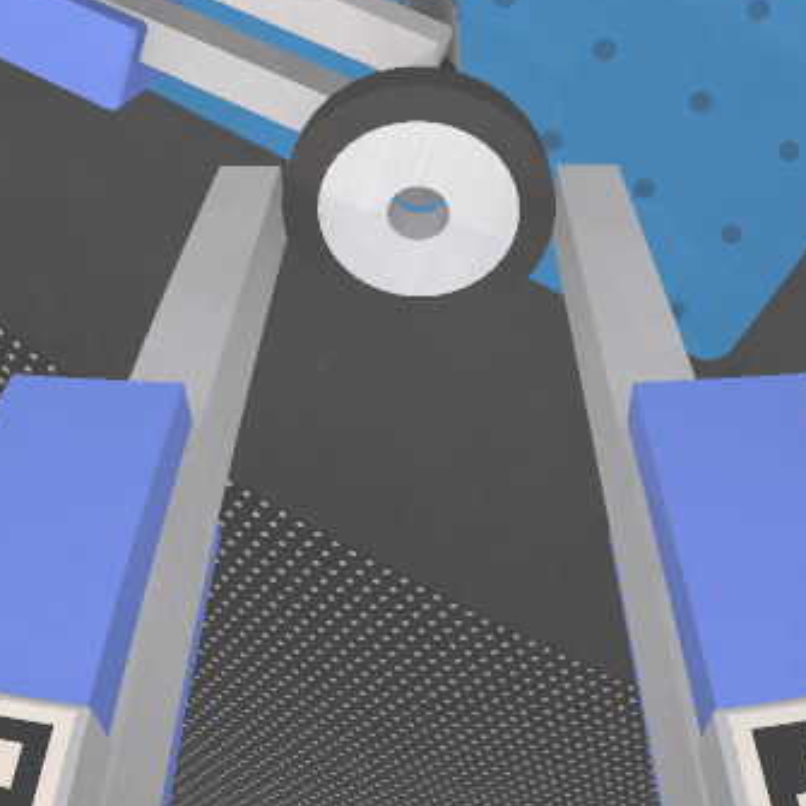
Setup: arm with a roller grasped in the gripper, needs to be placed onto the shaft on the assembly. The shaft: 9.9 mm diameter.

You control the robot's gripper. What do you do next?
It's lined up and straight, so guide it straight on.
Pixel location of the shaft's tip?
[419, 181]
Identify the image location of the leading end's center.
[419, 186]
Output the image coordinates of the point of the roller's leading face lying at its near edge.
[425, 64]
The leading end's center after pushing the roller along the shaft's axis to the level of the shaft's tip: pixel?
[419, 181]
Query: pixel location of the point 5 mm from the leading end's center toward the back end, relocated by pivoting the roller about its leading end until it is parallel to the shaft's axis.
[418, 201]
